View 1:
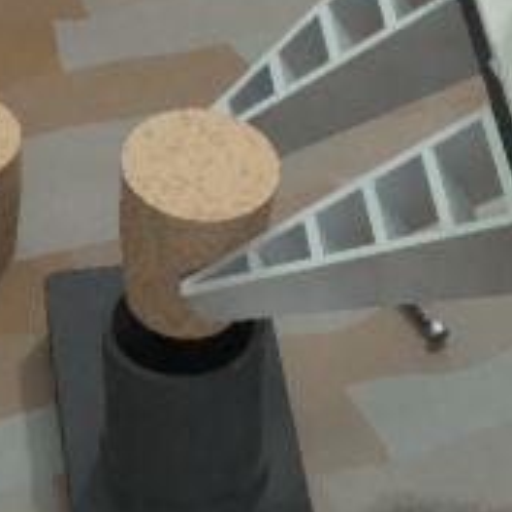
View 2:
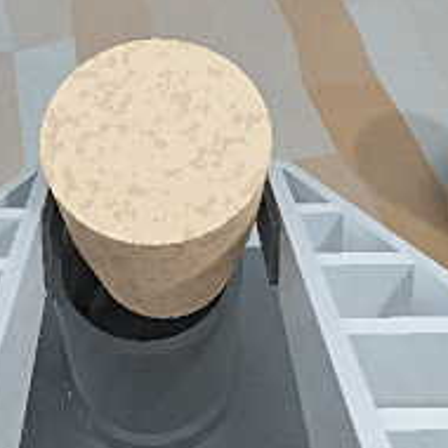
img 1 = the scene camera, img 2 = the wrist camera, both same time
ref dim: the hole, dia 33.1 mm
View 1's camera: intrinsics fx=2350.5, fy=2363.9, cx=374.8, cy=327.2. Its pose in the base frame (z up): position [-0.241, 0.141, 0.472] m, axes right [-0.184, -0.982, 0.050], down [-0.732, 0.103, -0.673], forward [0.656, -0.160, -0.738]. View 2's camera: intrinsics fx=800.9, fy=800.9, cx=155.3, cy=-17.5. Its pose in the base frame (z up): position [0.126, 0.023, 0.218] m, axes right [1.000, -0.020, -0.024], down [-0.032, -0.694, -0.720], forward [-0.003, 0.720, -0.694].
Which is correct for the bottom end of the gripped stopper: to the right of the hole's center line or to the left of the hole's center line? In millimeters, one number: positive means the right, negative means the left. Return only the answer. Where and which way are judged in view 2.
+4
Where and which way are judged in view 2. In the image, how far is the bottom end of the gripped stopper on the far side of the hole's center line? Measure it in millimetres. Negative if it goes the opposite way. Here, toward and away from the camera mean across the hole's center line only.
-1
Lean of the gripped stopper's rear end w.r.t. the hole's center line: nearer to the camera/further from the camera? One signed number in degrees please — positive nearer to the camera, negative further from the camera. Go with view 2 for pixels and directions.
+5.4
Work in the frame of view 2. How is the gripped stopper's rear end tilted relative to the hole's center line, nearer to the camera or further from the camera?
Nearer
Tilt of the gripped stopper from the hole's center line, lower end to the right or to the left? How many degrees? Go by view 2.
Right, 1.3 degrees
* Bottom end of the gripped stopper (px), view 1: [184, 294]
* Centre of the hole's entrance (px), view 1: [183, 322]
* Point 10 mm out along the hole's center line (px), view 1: [182, 292]
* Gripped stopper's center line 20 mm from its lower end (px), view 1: [191, 233]
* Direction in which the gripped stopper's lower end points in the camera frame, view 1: [-0.15, 0.67, 0.73]
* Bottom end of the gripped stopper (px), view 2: [164, 245]
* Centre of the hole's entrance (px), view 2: [145, 254]
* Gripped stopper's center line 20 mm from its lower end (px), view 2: [160, 197]
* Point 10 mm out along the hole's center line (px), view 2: [143, 228]
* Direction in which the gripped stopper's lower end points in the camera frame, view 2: [0.04, 0.65, 0.76]
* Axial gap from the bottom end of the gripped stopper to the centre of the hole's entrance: 5 mm
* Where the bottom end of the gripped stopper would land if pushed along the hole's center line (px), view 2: [165, 257]
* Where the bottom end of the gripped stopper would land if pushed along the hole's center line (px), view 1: [184, 309]
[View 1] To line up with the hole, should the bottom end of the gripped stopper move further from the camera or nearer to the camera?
Nearer
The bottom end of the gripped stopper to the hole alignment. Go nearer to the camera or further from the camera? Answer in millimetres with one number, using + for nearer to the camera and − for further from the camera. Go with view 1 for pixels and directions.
+4
